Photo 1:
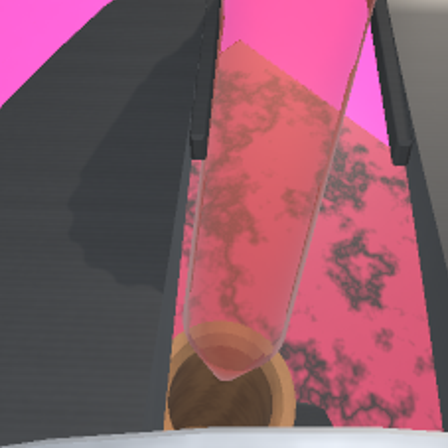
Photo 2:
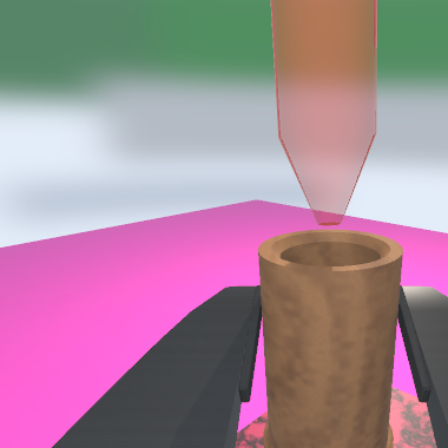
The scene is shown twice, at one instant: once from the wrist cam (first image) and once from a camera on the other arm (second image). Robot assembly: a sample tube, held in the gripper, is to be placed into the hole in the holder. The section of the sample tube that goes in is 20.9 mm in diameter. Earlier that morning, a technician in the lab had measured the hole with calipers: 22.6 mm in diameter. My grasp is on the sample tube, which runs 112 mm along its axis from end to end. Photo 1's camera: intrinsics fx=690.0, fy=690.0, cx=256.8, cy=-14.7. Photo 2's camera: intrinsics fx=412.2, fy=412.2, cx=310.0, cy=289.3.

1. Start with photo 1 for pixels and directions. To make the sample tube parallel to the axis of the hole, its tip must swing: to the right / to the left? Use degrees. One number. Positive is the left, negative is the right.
3
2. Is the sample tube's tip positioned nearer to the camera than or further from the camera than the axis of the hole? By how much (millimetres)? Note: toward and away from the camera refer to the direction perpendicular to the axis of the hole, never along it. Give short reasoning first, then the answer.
Photo 1: tip at (225, 368), hole at (222, 396)
Photo 2: tip at (329, 223), hole at (330, 246)
Let g be the gap along the axis, d the offset away from photo 1's camera, and s the offset to the right in photo 1
s ≈ -1.0 mm
In photo 1 it looks 5.0 mm out along the axis: 0.37 g + 0.93 d + 0.01 s = 5.0
In photo 2 it looks 5.2 mm out along the axis: 0.96 g + 0.28 d - 0.06 s = 5.2
Solving: g = 4.3 mm, d = 3.7 mm
Answer: further, 3.7 mm
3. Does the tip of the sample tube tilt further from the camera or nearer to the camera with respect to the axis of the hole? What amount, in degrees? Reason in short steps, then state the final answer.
If it were straight, the sample tube would be seen about 23° from end-on
It's seen about 29° from end-on
Its tail end leans 29 - 23 = 6° further from the camera, so its tip points nearer to the camera
Answer: nearer, 6°
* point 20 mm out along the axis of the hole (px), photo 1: (234, 354)
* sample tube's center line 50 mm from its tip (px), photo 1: (255, 214)
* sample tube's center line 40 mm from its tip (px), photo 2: (324, 23)
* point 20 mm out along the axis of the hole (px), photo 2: (331, 152)
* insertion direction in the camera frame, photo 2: [0.01, 0.92, 0.38]
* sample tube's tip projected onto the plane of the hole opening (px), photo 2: (329, 242)
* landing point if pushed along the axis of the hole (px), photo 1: (222, 377)
